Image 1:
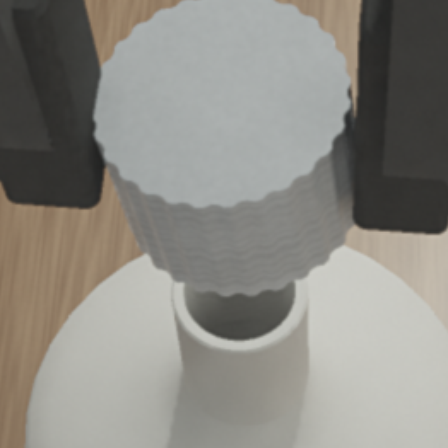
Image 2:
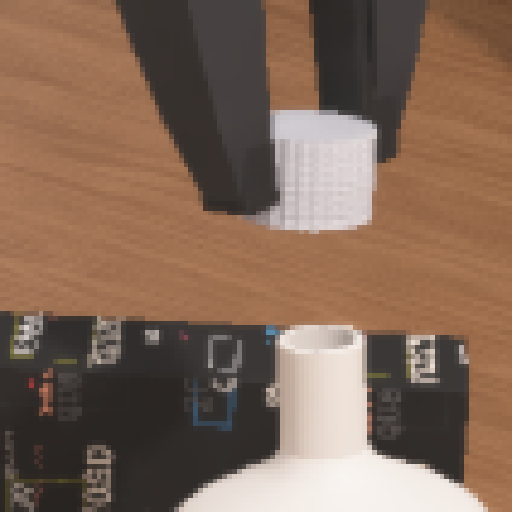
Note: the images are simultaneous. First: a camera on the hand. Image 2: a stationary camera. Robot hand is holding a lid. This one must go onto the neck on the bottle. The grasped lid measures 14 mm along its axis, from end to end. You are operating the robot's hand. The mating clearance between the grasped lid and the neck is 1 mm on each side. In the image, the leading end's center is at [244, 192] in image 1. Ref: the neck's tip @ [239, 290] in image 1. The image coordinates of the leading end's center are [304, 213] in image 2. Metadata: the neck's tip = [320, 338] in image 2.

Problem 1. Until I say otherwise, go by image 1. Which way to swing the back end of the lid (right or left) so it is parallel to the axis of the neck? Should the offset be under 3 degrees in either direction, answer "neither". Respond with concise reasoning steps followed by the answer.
Leading end at [244, 192]
10 mm back along its center line: [227, 126]
If it were straight, that would be at [239, 128]
The difference has a component of 11.3 px left
At about 12.13 px/mm, that's 11.3 / 12.13 = 0.9 mm
Its back end leans asin(0.9 / 10) = 5° that way, so its leading end points right
Final answer: right
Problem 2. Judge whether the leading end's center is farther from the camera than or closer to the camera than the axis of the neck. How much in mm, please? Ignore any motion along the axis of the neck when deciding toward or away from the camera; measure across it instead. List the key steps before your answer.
Image 1: leading end at [244, 192], neck at [239, 290]
Image 2: leading end at [304, 213], neck at [320, 338]
Let g be the gap along the axis, d the offset away from image 1's camera, and s the offset to the right in image 1
s ≈ 1.2 mm
In image 1 it looks 8.6 mm out along the axis: 0.47 g + 0.88 d - 0.01 s = 8.6
In image 2 it looks 19.5 mm out along the axis: 0.94 g - 0.17 d - 0.29 s = 19.5
Solving: g = 20.9 mm, d = -1.4 mm
Final answer: 1.4 mm closer
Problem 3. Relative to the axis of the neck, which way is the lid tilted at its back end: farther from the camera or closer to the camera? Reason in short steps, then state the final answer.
If it were straight, the lid would be seen about 32° from end-on
It's seen about 34° from end-on
Its back end leans 34 - 32 = 2° farther from the camera, so its leading end points closer to the camera
Final answer: farther
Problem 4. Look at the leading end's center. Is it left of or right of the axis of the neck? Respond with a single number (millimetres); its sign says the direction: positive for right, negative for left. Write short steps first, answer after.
Leading end at [244, 192], neck at [239, 290]
Gap along the axis ≈ 20.9 mm
Pushed straight on, it lands at [252, 302]
Its miss has a component of 11.9 px right
Scale that way ≈ 10.05 px/mm
Offset = 11.9 / 10.05 = 1.2 mm
Final answer: 1.2
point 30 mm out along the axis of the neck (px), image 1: [224, 120]
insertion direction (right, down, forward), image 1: [-0.01, 0.39, 0.92]
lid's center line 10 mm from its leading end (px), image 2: [306, 151]
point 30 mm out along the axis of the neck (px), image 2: [313, 156]
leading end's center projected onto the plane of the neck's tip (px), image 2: [309, 339]
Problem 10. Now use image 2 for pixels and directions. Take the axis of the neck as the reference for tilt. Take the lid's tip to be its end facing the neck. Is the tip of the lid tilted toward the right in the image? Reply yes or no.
no
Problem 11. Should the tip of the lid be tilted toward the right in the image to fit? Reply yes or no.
yes
